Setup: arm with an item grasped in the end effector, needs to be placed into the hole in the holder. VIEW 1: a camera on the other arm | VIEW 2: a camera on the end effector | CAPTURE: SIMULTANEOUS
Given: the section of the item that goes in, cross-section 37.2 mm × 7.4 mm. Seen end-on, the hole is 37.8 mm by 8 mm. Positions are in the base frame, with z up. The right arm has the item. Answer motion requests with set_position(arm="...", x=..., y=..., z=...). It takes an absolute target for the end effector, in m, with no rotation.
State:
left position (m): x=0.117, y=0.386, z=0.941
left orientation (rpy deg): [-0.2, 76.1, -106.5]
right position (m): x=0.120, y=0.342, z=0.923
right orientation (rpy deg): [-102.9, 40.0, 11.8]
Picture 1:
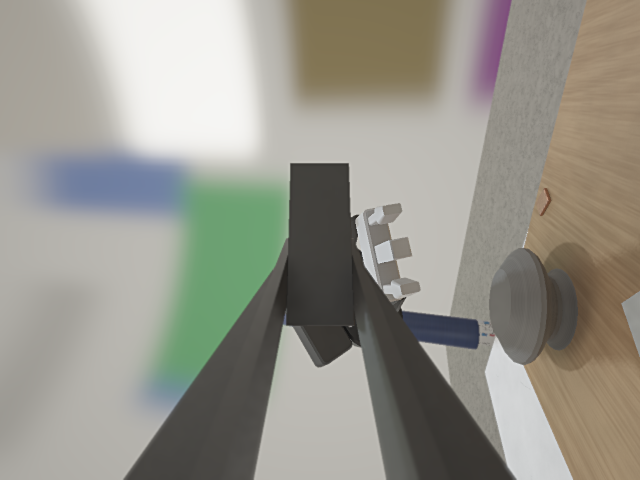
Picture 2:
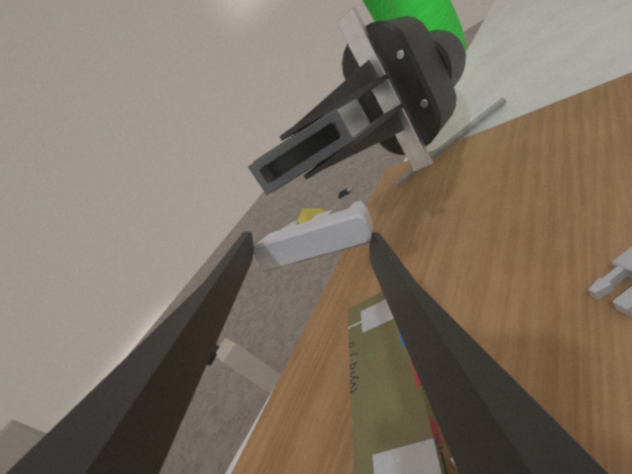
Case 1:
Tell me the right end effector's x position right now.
0.120 m
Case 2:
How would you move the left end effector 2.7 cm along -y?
set_position(arm="left", x=0.117, y=0.359, z=0.941)
